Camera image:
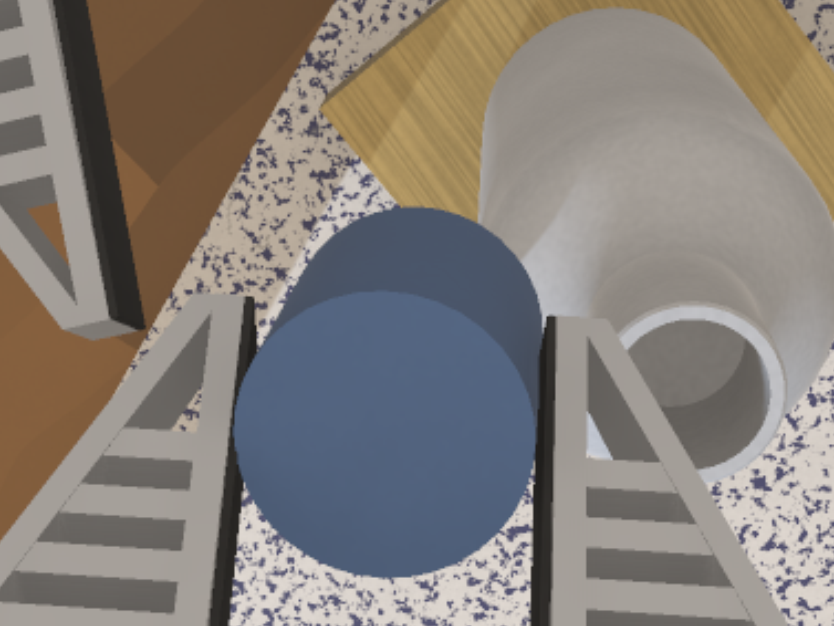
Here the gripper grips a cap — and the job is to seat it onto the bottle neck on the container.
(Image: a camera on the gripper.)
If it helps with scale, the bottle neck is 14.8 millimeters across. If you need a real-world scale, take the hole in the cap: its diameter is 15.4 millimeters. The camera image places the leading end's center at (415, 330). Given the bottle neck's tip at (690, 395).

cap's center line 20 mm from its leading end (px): (390, 415)
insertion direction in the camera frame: [0.07, -0.32, 0.95]
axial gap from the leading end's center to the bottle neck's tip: 4 mm
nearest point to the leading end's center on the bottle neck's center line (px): (695, 412)
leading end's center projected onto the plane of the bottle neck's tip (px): (417, 315)

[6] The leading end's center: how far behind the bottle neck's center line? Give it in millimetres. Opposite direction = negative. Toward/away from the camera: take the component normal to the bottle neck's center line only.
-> -8

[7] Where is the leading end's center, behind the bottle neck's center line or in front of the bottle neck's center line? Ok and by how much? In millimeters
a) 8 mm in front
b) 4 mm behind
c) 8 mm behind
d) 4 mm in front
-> a

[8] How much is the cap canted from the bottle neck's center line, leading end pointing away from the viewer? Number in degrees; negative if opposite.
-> 0

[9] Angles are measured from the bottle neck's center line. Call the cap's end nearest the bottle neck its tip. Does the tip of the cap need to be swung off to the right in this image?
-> No.

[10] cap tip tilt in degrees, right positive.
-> 2
